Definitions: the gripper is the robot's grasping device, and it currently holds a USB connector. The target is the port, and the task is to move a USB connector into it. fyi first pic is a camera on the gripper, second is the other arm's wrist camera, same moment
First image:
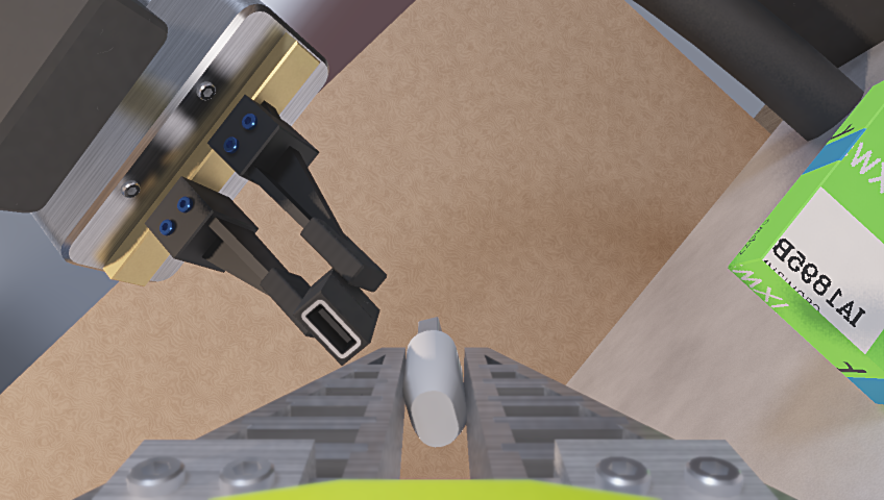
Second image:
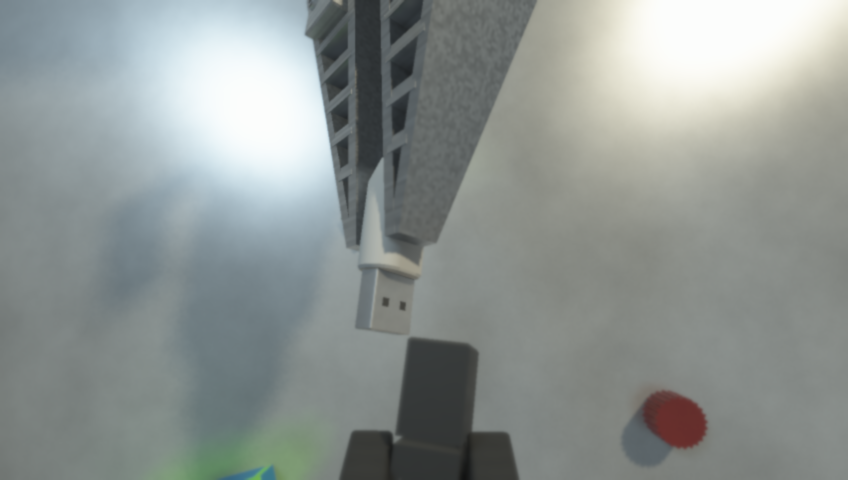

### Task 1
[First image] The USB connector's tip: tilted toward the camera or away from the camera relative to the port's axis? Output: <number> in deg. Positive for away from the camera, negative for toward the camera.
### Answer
2

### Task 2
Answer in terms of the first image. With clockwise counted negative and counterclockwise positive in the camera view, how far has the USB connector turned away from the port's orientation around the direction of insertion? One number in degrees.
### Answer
-26°

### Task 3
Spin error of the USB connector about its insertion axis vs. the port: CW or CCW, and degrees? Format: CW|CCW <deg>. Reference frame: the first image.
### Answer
CW 26

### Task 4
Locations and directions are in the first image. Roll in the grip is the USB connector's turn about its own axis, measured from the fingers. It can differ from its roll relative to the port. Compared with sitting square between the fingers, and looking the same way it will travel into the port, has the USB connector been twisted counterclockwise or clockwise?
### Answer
counterclockwise

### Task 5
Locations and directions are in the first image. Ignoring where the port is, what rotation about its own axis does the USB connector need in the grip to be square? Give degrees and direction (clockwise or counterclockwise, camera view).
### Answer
15° clockwise

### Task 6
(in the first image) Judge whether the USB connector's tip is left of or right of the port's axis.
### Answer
Right

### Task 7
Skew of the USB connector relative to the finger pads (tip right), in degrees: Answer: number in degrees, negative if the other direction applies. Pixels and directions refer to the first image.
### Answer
0
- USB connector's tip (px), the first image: (434, 343)
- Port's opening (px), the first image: (331, 329)
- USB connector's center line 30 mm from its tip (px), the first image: (434, 401)
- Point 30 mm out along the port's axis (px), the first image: (303, 387)
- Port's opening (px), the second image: (447, 343)
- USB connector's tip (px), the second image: (383, 332)
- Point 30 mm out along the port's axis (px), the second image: (465, 170)
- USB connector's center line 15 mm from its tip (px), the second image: (391, 260)
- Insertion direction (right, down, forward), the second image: [-0.12, 0.95, -0.28]
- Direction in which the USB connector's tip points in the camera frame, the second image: [-0.09, 0.96, -0.27]
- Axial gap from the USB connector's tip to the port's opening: 1.7 mm
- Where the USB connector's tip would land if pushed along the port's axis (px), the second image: (381, 340)
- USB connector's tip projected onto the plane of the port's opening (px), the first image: (435, 340)

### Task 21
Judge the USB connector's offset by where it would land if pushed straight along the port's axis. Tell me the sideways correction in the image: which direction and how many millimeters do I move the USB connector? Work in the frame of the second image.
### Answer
Right, 11.5 mm

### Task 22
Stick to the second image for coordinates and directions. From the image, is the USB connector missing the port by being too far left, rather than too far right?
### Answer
Yes
